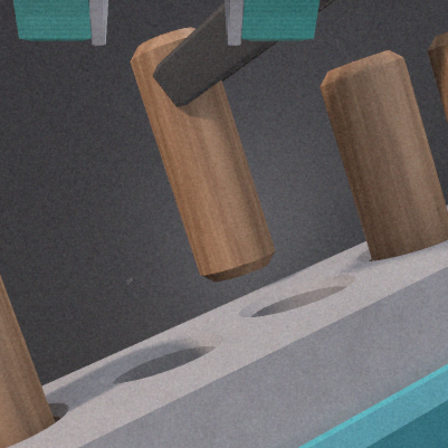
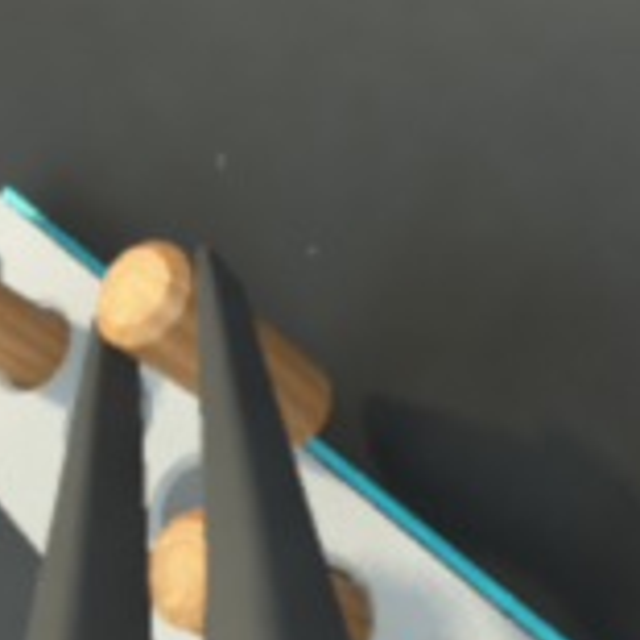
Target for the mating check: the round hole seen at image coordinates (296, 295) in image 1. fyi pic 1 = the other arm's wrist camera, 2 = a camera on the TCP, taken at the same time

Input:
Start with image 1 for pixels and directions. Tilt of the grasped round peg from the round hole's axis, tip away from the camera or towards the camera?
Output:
towards

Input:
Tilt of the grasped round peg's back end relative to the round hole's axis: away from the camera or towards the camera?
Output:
away

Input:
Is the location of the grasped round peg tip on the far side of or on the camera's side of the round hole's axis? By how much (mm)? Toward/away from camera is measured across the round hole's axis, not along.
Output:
far side, 21.4 mm

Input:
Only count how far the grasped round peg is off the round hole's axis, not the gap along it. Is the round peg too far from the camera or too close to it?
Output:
Too far from the camera, by 21.4 mm.

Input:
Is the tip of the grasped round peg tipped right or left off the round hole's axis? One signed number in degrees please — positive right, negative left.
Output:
0
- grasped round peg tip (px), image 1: (240, 272)
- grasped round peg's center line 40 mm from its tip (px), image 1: (173, 63)
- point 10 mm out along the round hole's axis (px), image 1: (277, 237)
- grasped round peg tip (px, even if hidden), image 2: (292, 406)
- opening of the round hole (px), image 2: (198, 510)
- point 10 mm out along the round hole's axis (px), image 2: (163, 492)
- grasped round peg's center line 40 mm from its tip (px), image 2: (152, 301)
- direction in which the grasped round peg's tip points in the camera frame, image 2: [0.55, 0.47, 0.69]
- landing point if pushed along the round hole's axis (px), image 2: (303, 414)
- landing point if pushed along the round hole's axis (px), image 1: (246, 289)
